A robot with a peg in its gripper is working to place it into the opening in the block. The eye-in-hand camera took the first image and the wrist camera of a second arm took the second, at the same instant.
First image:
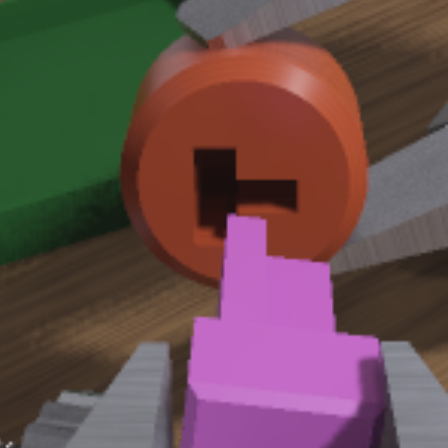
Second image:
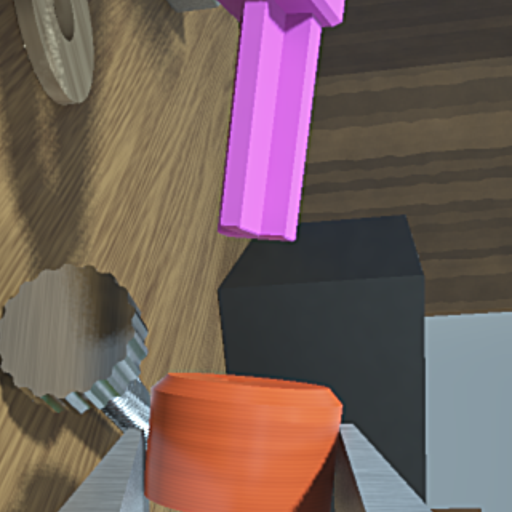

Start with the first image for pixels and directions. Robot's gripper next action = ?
Turn the peg 7.8° counterclockwise, as seen from its rear end. Shift the peg 0.3 cm left. Then push it straight in.
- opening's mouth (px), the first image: (246, 196)
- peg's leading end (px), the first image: (274, 270)
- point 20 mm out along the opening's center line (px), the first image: (243, 261)
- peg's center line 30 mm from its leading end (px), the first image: (275, 391)
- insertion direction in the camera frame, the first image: [-0.01, -0.46, 0.89]
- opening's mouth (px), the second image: (238, 379)
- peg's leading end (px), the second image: (246, 233)
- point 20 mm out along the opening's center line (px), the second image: (250, 253)
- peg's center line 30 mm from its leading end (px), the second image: (269, 27)
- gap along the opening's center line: 2.3 cm
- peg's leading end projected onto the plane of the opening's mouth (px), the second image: (232, 380)
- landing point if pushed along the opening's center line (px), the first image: (273, 196)
